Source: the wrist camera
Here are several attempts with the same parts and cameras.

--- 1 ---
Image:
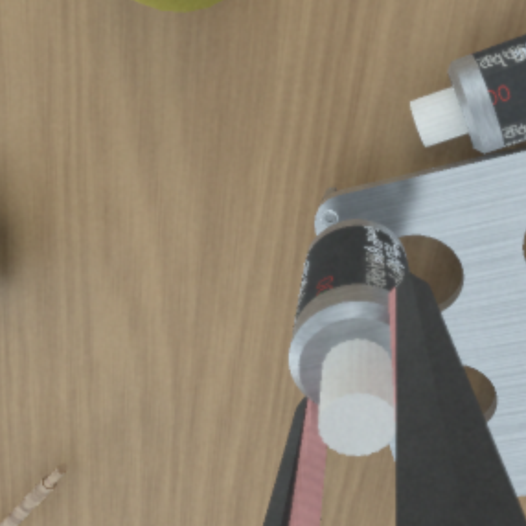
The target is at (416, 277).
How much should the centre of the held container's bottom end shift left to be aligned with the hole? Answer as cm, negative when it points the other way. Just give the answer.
-1.66
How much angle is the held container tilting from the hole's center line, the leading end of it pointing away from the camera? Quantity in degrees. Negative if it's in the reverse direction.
0
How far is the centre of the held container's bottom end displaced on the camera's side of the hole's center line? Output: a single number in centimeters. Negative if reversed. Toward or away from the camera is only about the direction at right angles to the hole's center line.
1.07
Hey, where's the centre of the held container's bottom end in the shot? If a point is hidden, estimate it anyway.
(356, 260)
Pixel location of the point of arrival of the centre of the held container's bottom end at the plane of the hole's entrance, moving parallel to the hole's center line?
(361, 237)
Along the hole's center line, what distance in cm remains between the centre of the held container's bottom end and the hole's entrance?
1.21 cm

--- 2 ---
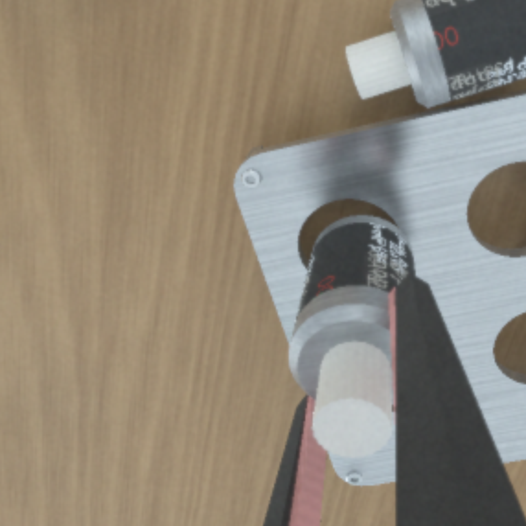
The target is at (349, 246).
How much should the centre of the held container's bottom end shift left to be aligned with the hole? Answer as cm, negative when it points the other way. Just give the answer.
0.35
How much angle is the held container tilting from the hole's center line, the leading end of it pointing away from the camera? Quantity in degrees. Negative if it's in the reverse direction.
0
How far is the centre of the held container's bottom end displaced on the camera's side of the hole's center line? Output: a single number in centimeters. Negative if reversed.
-0.23
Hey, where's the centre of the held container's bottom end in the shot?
(363, 255)
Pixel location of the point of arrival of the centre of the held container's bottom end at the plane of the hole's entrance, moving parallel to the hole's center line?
(363, 254)
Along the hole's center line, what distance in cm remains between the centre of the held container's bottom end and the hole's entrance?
0.07 cm

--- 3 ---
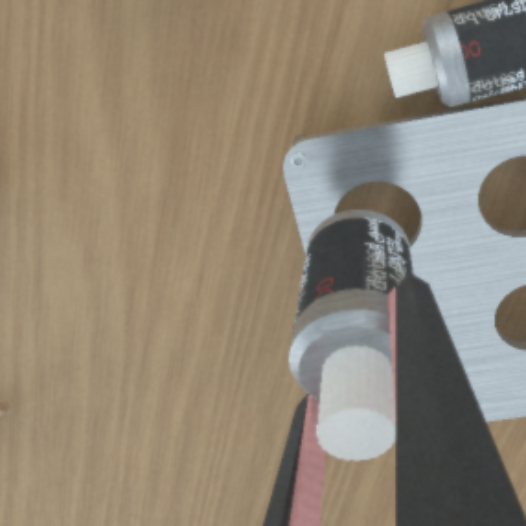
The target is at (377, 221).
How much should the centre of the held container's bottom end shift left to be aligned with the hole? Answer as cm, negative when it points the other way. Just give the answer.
-0.51
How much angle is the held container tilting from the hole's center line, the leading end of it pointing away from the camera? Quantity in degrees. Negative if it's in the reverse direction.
-5
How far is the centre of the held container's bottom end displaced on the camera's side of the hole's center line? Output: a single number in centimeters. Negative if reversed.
0.50
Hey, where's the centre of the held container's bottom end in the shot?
(358, 247)
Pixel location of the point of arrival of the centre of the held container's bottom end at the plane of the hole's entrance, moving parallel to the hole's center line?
(361, 206)
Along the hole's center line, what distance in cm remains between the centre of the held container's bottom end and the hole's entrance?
2.21 cm

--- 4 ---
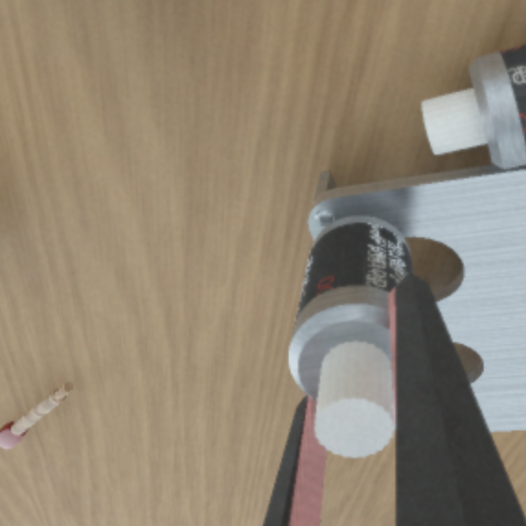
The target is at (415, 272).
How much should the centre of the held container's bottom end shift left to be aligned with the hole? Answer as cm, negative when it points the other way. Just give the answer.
-1.46
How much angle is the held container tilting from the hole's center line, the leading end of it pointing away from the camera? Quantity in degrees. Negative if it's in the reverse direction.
13
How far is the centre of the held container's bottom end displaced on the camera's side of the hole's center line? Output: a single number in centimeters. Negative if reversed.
0.98
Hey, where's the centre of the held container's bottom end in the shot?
(360, 256)
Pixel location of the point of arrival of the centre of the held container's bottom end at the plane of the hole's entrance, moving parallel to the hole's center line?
(362, 243)
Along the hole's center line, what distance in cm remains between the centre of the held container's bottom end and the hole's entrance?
0.43 cm

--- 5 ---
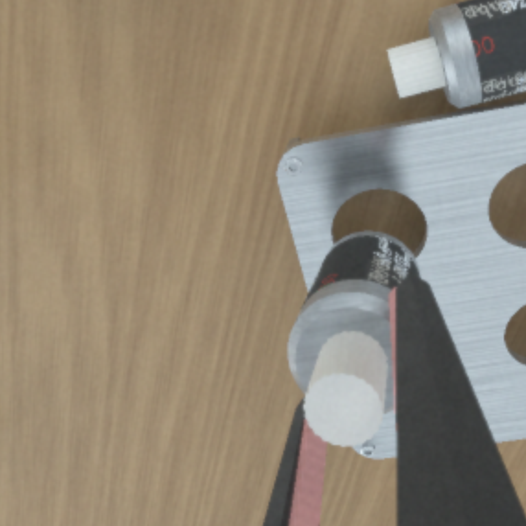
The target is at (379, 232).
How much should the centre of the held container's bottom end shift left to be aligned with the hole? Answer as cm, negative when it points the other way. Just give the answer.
-0.24
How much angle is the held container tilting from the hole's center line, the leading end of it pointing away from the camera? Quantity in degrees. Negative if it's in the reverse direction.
11
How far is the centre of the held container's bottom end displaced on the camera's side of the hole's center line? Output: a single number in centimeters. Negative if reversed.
-0.57
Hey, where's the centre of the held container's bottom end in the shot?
(371, 276)
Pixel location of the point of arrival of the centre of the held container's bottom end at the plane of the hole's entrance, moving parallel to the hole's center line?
(371, 250)
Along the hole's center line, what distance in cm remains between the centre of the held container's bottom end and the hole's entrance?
1.17 cm

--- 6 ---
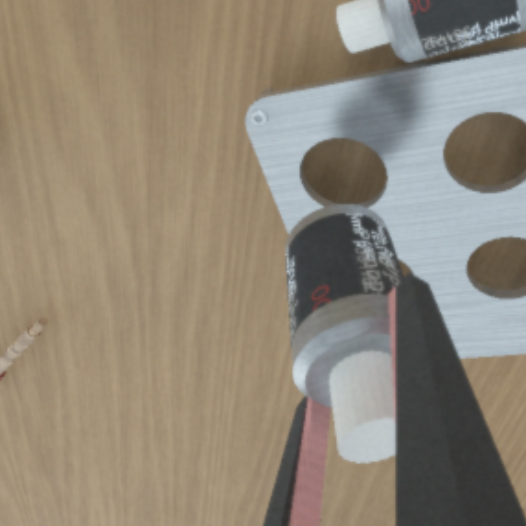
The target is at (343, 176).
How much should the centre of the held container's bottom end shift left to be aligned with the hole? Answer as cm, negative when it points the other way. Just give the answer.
0.27
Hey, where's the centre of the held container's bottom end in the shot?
(337, 239)
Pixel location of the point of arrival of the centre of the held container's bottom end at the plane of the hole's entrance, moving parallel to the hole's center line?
(352, 177)
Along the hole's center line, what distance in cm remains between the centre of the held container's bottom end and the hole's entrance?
2.77 cm

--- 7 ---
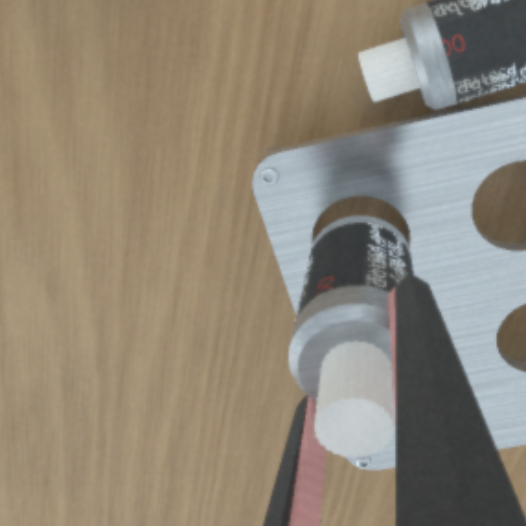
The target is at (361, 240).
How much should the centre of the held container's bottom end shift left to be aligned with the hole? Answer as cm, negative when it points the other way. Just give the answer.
0.00
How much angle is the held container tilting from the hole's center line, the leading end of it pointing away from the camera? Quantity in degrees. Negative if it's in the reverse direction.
0
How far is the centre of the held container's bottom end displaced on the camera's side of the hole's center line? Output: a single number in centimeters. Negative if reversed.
0.00
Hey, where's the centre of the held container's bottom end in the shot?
(360, 256)
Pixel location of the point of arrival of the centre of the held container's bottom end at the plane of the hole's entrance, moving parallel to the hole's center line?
(361, 240)
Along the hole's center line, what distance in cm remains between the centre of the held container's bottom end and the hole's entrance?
0.75 cm

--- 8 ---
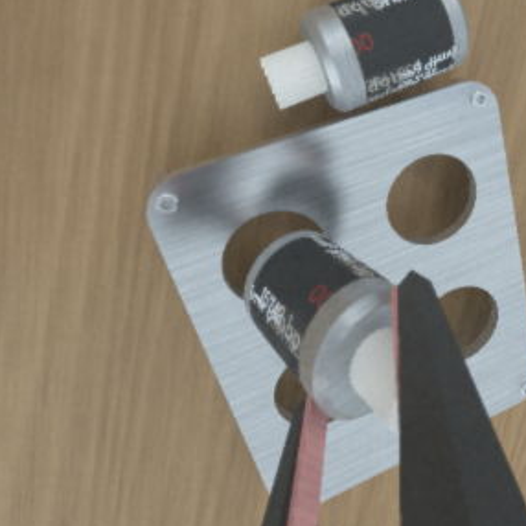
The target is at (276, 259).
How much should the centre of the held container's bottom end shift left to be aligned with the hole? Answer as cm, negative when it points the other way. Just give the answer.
0.24
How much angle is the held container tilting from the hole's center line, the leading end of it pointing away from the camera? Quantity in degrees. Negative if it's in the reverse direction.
0
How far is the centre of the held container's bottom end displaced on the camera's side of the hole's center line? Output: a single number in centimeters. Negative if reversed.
-0.31
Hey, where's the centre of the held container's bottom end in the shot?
(291, 278)
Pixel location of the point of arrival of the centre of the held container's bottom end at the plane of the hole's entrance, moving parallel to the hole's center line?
(288, 266)
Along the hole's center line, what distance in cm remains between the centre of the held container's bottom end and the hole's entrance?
0.53 cm
